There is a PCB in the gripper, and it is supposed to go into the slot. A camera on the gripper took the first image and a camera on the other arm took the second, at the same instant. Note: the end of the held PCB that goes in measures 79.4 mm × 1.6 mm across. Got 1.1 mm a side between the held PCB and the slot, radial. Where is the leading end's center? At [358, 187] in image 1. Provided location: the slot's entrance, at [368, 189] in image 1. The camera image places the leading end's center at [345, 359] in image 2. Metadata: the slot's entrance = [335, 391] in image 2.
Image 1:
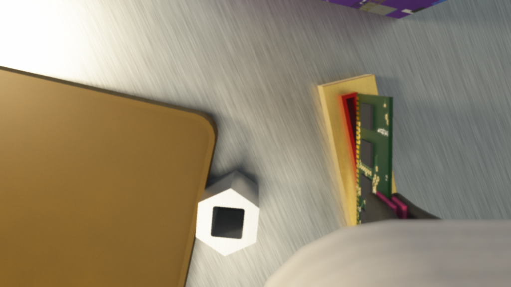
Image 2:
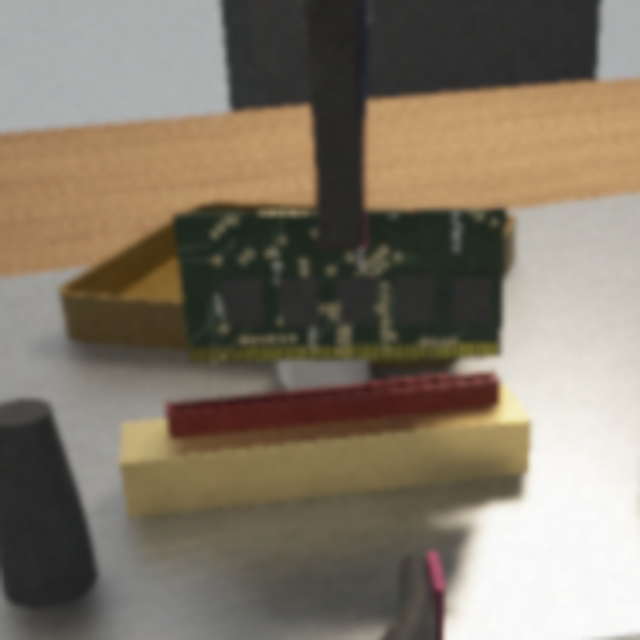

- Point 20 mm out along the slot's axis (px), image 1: [381, 202]
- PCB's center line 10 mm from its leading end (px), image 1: [365, 193]
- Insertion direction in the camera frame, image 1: [0.00, -0.15, 0.99]
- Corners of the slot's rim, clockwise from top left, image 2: [172, 404], [490, 372], [494, 378], [172, 410]
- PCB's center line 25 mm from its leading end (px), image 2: [341, 266]
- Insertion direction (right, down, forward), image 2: [0.04, 0.90, 0.44]
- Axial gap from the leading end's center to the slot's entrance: 6.1 mm
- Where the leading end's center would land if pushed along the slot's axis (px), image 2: [346, 381]
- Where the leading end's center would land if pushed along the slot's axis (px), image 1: [355, 184]
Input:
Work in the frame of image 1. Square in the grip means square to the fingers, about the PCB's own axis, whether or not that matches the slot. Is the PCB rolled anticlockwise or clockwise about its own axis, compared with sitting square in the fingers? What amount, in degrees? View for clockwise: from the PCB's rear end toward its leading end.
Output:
Anticlockwise, 2°
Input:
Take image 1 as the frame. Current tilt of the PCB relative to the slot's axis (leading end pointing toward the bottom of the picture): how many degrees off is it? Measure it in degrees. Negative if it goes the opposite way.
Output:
0
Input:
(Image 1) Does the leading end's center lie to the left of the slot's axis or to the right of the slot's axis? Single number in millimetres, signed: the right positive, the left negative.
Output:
-6.0
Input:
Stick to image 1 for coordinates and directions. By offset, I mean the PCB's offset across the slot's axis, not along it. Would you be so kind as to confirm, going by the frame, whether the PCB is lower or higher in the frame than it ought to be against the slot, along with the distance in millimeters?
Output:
Higher, 2.3 mm
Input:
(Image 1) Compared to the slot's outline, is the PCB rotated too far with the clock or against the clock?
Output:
with
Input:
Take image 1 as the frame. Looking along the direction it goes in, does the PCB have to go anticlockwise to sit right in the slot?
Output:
Yes
